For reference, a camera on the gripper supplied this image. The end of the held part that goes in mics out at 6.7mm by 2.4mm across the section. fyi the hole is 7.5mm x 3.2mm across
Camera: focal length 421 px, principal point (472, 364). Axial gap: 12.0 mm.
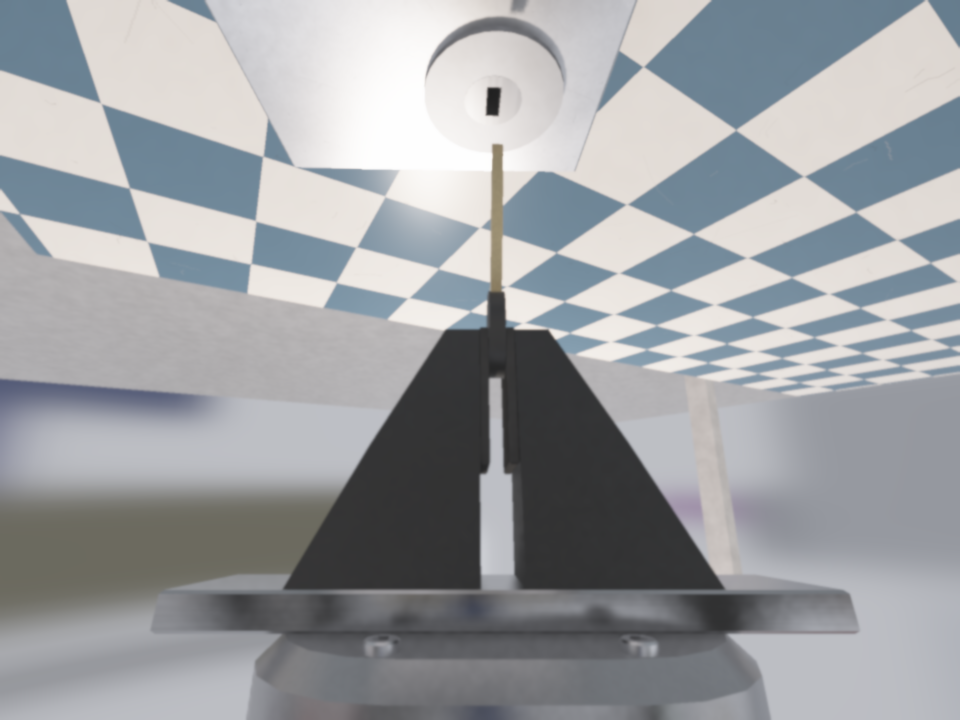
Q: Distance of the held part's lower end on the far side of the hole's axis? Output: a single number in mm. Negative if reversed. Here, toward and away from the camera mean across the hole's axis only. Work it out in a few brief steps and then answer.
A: Leading end at (497, 145), hole at (493, 102)
Gap along the axis ≈ 12.0 mm
Pushed straight in, it lands at (496, 100)
Its miss has a component of 1.4 px toward the camera
Scale that way ≈ 3.9 px/mm
Offset = 1.4 / 3.9 = 0.4 mm
Answer: -0.4
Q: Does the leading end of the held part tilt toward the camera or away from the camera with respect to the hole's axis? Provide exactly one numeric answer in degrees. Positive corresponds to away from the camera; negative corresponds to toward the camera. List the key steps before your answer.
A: If it were straight, the held part would be seen about 47° from end-on
It's seen about 68° from end-on
Its rear end leans 68 - 47 = 21° away from the camera, so its leading end points toward the camera
Answer: -21
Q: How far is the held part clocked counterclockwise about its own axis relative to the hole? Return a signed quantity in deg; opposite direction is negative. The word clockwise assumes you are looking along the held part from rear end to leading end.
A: 1
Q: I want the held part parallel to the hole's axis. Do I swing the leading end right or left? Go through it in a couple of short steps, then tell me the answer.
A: Leading end at (497, 145)
30 mm back along its center line: (495, 288)
If it were straight, that would be at (499, 273)
The difference has a component of 3.9 px left
At about 4.83 px/mm, that's 3.9 / 4.83 = 0.8 mm
Its rear end leans asin(0.8 / 30) = 2° that way, so its leading end points right
Answer: left
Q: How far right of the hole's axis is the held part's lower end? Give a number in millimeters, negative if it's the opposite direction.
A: 0.7
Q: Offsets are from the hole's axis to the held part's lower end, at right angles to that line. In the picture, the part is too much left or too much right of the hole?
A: Too much right
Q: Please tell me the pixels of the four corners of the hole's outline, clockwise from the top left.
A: (486, 86), (501, 87), (498, 116), (485, 115)
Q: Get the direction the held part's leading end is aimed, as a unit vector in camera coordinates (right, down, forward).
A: [0.01, -1.00, -0.09]
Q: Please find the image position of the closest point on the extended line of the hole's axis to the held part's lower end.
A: (493, 147)
